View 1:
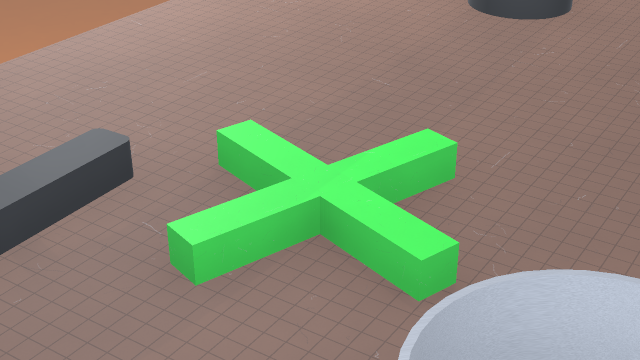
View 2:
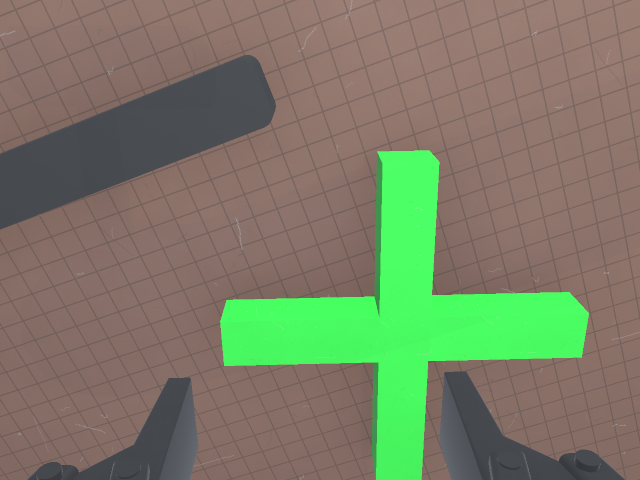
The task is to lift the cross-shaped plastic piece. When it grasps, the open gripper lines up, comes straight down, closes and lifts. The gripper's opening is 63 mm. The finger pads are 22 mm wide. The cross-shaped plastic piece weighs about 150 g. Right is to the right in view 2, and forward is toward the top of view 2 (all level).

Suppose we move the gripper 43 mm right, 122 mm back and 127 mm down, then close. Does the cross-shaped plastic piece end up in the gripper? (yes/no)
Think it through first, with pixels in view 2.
Open fingertips: (337, 450) and (455, 447)
Their height above the table: 9 mm
Way in: clear.
The fingers overlap it by 13 mm from their tips.
Width at the pads: 23 mm
Once gripped, the pads press on it head-on.
Weight: about 150 g
Center of mass: (400, 328), 76 mm horizontally from the middle of where it's gripped
The pads can hold that.
Answer: yes
